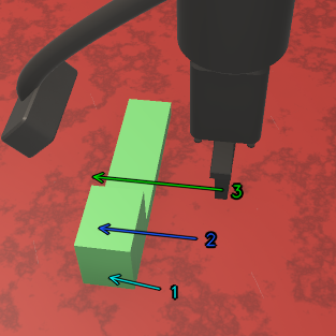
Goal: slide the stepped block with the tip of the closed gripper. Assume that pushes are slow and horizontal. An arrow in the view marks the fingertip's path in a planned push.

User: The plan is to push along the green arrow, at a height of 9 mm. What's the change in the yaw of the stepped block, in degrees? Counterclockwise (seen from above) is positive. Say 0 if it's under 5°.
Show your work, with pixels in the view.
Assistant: The push goes from (222, 189) to (94, 176).
In the view, it goes mostly left.
The center of mass is at (124, 202). Projected to the push's height, it's at (124, 208).
The push's line passes above the center of mass.
Pushing left, above the center of mass, turns it counterclockwise.
Answer: 41
